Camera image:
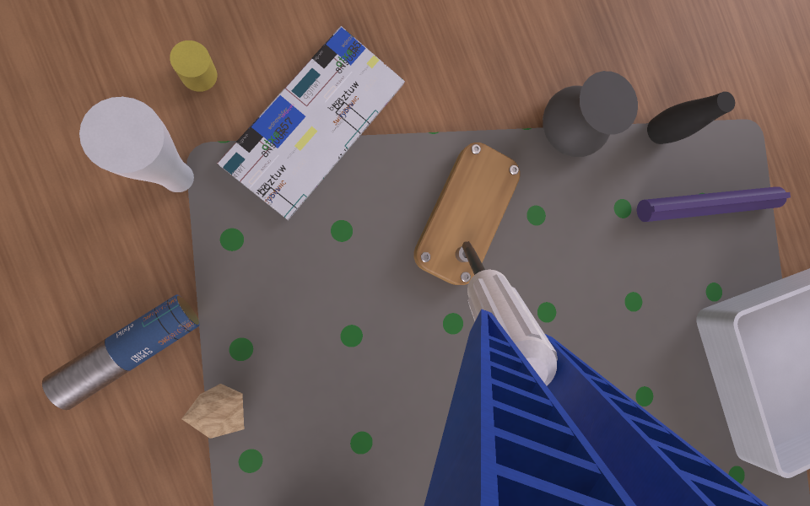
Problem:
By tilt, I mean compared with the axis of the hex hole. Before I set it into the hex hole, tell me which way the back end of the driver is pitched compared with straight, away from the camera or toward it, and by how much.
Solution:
Toward the camera by 14°
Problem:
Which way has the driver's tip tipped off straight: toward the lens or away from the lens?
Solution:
Away from the lens, by 14°.
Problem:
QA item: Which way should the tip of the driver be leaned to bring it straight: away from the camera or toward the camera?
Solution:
The tip should be leaned 14° toward the camera.
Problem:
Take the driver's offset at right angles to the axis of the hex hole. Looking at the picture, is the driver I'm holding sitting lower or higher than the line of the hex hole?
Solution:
higher
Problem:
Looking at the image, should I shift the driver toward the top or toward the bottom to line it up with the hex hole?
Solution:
Shift it toward the bottom of the image.
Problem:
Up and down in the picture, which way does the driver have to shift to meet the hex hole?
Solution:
Down
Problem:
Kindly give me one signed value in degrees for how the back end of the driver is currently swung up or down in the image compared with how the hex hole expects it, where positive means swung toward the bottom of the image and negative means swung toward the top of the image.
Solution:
+17°
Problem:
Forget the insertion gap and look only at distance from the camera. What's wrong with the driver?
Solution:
Too close to the camera.
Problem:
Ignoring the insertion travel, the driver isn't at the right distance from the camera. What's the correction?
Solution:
Move it farther from the camera.
